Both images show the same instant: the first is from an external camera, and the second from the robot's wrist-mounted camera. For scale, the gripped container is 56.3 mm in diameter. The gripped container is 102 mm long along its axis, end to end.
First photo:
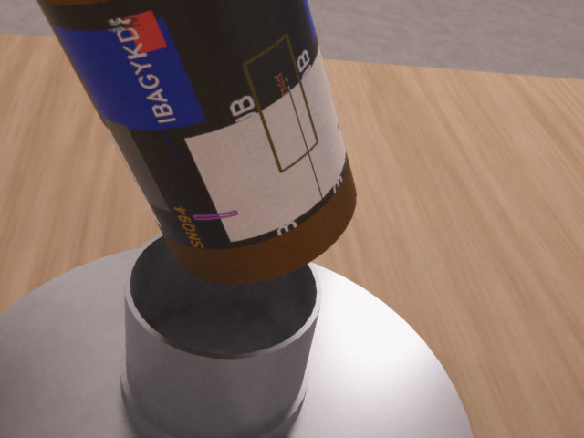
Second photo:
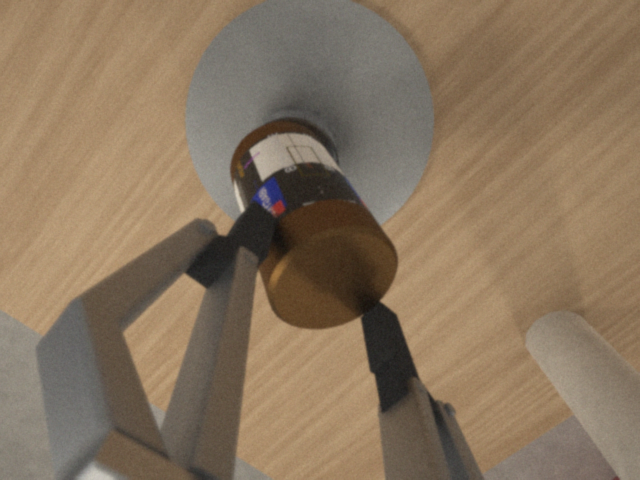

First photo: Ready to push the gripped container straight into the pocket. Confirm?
No. Tilt the gripped container's back end 22.6° to the right and 4.2° further from the camera, pivoting on its leading end. Shift the gripped container 9 mm to the left. Then push it straight in.
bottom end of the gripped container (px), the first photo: [263, 216]
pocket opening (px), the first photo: [225, 281]
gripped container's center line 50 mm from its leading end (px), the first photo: [205, 68]
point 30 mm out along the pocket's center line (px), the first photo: [233, 207]
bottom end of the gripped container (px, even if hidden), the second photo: [278, 166]
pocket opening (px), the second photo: [291, 166]
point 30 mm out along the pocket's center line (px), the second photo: [289, 178]
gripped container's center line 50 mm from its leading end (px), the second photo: [301, 213]
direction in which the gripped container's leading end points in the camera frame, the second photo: [-0.31, -0.60, 0.74]
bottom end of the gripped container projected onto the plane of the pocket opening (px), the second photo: [281, 156]
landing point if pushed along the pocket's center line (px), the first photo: [253, 283]
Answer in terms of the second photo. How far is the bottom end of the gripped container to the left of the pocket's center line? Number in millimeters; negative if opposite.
6
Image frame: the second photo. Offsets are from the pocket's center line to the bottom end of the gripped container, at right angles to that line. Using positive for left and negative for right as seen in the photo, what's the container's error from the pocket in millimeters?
+6 mm
